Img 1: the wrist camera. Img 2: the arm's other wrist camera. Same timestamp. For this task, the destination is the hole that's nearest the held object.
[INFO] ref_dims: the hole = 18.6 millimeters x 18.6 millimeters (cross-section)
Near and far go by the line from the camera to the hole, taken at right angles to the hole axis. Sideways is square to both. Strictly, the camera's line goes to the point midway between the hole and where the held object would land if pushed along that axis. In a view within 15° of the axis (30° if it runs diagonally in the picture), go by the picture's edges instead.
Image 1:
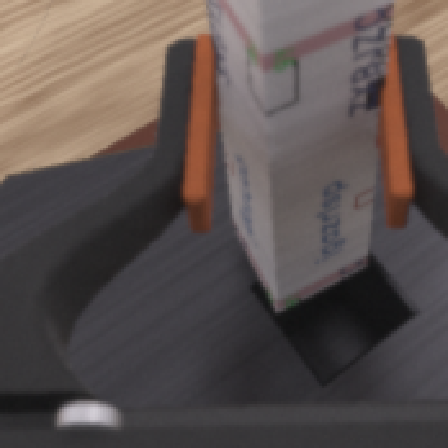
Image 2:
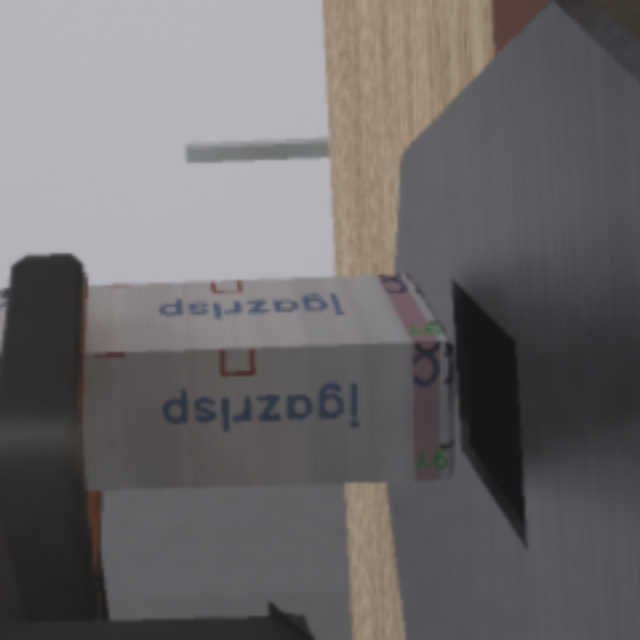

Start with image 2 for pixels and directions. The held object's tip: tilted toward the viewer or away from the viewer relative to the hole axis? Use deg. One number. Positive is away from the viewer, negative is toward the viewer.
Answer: 0

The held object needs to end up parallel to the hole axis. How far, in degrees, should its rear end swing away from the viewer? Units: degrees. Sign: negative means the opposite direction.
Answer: 0

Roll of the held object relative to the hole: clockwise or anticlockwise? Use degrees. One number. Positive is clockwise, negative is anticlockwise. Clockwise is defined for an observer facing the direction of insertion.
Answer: 8

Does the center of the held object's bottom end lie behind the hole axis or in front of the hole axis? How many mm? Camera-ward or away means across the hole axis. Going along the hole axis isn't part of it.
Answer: behind, 8.6 mm

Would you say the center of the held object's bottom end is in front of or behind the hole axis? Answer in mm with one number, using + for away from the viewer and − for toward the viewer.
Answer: 8.6

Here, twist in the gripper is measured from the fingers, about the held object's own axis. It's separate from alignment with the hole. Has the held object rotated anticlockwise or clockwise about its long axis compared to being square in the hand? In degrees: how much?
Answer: anticlockwise, 27 degrees
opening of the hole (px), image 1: (334, 298)
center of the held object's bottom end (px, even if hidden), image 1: (299, 250)
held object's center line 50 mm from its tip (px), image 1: (296, 61)
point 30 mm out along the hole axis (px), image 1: (339, 205)
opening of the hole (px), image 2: (485, 400)
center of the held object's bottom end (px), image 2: (435, 370)
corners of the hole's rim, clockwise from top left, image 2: (454, 287), (513, 346), (524, 537), (462, 445)
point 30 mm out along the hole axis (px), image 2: (208, 409)
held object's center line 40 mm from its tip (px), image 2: (97, 381)
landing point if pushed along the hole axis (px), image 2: (458, 369)
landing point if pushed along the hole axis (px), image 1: (299, 257)
